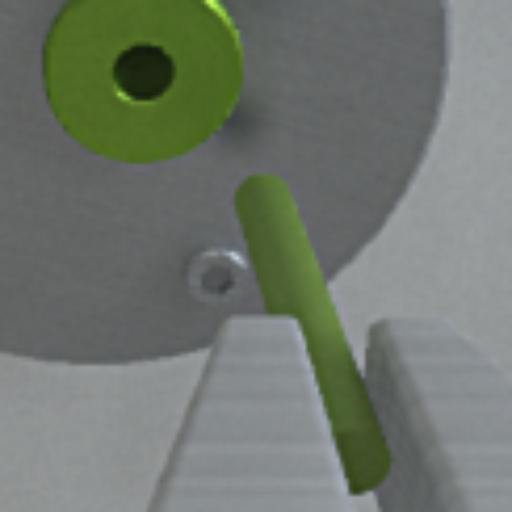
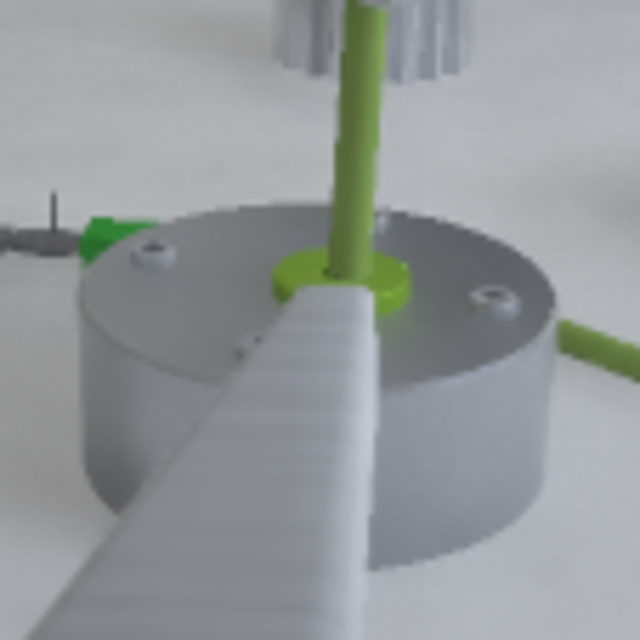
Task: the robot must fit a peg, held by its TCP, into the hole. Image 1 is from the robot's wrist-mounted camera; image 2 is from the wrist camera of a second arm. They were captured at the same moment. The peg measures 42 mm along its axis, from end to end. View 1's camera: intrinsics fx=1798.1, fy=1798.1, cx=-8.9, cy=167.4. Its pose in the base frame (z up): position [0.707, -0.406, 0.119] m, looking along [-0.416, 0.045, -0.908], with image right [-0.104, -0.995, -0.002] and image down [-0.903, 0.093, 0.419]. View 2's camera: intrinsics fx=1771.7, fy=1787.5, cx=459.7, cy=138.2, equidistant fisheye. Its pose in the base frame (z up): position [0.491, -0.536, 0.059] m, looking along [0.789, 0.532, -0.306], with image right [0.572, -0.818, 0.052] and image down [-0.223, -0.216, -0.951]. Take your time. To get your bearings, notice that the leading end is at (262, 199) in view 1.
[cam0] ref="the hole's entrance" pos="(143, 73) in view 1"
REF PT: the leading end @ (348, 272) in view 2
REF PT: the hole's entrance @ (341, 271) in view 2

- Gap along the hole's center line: 5 mm
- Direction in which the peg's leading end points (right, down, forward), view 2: [-0.08, 0.96, 0.27]

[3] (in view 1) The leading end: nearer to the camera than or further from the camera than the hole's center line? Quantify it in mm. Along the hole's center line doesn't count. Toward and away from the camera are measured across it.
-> 12 mm further
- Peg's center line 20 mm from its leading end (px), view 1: (298, 305)

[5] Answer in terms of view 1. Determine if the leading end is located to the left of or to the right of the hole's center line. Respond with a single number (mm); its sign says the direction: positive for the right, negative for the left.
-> 7

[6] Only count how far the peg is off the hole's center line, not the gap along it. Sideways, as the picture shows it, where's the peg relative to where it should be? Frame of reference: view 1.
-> Too far right
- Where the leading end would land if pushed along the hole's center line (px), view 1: (253, 172)
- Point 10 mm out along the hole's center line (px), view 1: (153, 120)
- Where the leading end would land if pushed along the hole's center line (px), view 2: (347, 316)

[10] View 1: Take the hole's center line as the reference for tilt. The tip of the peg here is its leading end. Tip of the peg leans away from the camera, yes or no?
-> Yes

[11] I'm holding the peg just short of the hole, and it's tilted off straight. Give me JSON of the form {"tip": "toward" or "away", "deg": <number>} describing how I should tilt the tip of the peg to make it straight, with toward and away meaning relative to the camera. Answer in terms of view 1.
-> {"tip": "toward", "deg": 3}
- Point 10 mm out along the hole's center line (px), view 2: (344, 193)
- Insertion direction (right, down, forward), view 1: [0.00, -0.42, 0.91]

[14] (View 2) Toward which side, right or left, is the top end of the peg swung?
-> right

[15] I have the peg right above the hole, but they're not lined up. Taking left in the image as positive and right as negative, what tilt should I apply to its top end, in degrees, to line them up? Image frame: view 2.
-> 2°
